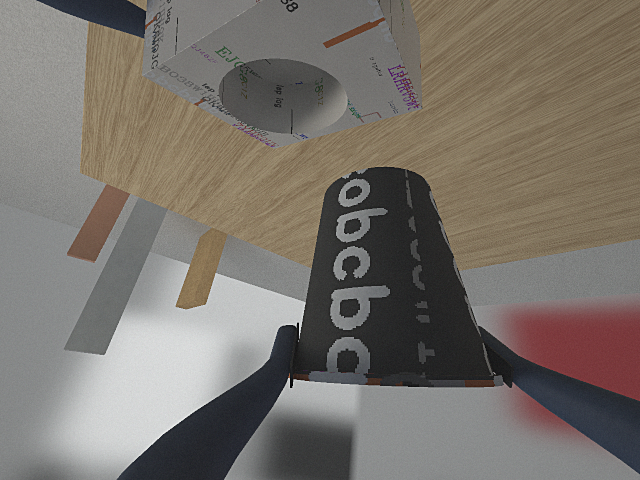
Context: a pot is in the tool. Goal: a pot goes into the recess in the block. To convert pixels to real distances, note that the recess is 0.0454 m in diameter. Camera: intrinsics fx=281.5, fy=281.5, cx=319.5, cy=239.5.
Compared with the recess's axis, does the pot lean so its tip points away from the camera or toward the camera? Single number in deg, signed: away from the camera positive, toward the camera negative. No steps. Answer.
18
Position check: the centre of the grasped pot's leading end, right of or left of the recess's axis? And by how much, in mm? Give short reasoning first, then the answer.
Tip at (375, 199), recess at (284, 104)
Gap along the axis ≈ 34.5 mm
Pushed straight in, it lands at (374, 108)
Its miss has a component of 89.2 px right
Scale that way ≈ 2.73 px/mm
Offset = 89.2 / 2.73 = 32.7 mm
=> Right, 32.7 mm
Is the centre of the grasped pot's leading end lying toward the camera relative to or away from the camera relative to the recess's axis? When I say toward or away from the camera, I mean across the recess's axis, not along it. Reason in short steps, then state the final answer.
Tip at (375, 199), recess at (284, 104)
Gap along the axis ≈ 34.5 mm
Pushed straight in, it lands at (374, 108)
Its miss has a component of 5.2 px away from the camera
Scale that way ≈ 1.54 px/mm
Offset = 5.2 / 1.54 = 3.4 mm
=> Away
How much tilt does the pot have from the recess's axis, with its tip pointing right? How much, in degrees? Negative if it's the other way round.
0
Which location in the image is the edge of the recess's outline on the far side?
(292, 133)
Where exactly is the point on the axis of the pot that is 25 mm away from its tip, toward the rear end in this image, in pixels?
(379, 266)
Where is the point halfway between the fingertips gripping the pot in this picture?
(379, 330)
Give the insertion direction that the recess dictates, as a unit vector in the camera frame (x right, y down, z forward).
[0.00, -1.00, 0.09]
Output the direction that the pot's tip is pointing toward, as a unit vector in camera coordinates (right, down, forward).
[0.02, -0.92, 0.40]
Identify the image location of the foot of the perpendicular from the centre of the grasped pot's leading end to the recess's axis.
(283, 197)
